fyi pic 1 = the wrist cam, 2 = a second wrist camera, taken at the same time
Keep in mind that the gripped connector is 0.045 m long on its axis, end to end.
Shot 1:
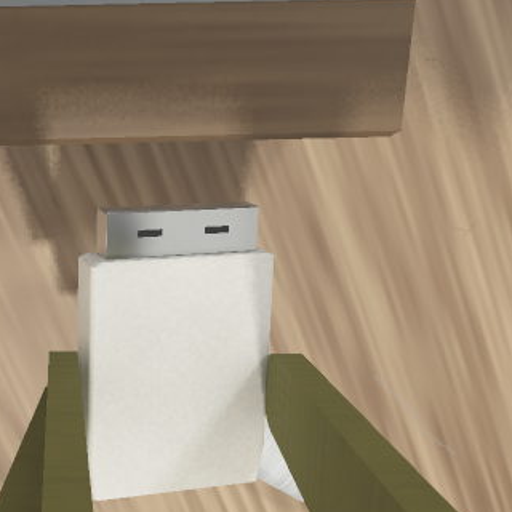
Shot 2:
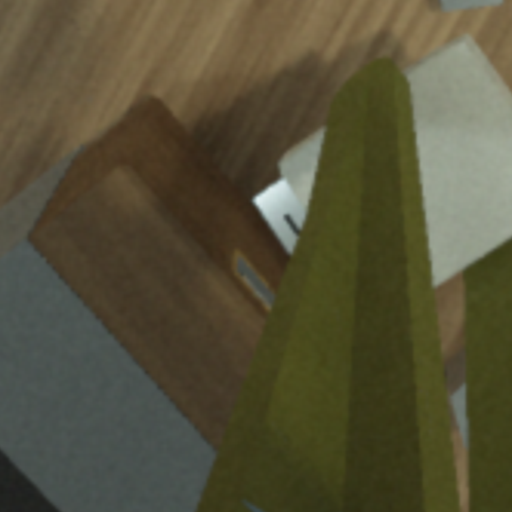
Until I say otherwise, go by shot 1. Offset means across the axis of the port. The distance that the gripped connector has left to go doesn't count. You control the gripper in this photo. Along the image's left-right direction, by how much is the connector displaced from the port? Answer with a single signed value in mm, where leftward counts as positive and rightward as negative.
-9 mm
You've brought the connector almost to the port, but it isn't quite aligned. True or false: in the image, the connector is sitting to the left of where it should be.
False
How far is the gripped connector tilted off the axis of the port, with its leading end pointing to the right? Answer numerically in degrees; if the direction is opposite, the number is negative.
0
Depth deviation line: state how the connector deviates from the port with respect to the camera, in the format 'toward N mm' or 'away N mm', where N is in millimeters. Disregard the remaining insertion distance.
toward 4 mm
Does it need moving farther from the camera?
Yes.
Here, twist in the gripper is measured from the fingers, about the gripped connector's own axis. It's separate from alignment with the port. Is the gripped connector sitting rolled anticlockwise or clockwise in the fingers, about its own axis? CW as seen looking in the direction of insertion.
clockwise
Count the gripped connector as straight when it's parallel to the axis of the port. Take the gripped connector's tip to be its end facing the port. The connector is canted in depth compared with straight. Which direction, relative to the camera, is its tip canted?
Away from the camera
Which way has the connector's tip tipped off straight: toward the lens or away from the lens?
Away from the lens, by 7°.
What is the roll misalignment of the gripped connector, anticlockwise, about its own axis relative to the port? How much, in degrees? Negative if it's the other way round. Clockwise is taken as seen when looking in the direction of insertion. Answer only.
-13
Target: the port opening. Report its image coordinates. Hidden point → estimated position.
[120, 132]
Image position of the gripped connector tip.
[178, 206]
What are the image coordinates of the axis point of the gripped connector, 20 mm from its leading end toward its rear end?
[174, 332]
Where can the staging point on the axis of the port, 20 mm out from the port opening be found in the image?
[118, 254]
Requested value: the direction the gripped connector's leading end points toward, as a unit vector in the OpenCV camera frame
[0.00, -0.98, -0.21]
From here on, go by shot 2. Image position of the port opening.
[283, 315]
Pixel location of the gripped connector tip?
[298, 257]
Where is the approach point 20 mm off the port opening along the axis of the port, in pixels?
[373, 244]
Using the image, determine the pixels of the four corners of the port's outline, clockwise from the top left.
[238, 254], [329, 358], [329, 377], [236, 270]
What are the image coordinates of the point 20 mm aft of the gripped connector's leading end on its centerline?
[393, 193]
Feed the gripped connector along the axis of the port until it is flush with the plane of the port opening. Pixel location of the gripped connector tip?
[250, 296]
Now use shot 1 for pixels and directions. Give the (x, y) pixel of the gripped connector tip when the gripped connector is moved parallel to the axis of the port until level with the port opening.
[180, 139]
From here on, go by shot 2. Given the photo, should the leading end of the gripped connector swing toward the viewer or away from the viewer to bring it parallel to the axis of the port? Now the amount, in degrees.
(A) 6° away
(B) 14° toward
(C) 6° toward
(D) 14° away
C
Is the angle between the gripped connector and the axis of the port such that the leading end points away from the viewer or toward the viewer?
away
